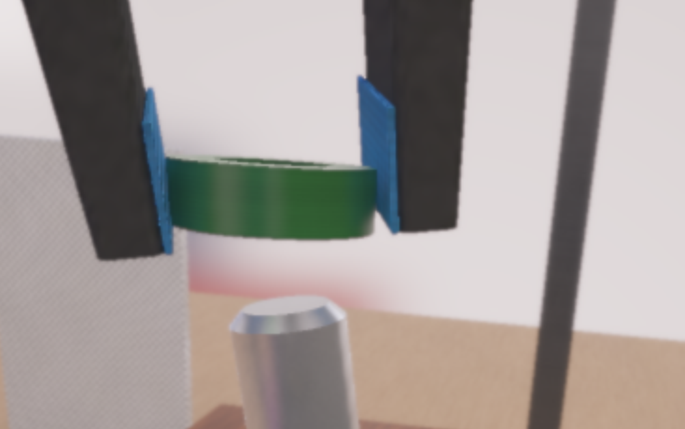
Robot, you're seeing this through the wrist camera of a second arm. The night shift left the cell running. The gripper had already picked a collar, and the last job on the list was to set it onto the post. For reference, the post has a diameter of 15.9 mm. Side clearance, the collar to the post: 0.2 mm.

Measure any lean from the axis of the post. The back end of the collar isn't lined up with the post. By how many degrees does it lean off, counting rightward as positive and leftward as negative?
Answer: +9°
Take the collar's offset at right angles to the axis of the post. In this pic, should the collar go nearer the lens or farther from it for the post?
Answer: Nearer
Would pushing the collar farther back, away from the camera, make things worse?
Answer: Yes
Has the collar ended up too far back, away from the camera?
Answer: Yes
